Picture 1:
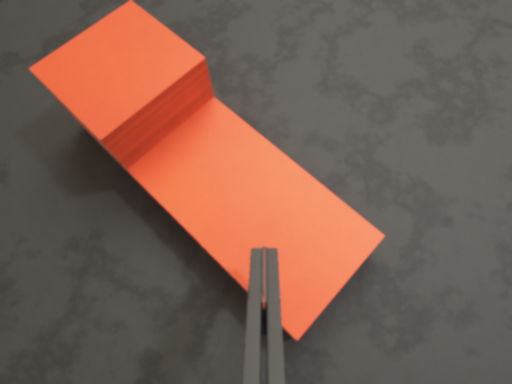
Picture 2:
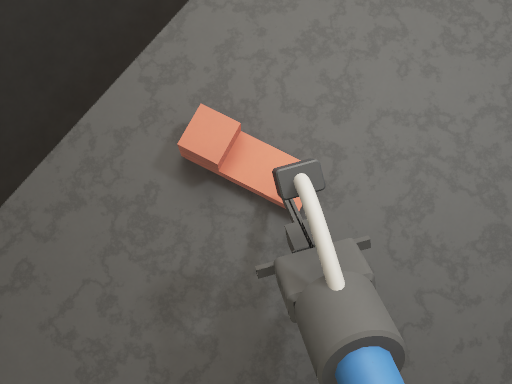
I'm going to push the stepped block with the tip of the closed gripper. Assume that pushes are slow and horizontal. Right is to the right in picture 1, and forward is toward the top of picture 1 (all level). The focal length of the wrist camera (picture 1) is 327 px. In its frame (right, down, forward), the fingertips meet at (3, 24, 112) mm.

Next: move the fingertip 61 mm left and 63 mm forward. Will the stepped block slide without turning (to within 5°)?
No.

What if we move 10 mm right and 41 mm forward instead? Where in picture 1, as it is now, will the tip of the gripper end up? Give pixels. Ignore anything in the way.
(289, 154)

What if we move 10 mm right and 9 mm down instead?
(292, 265)

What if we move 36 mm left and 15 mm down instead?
(171, 268)
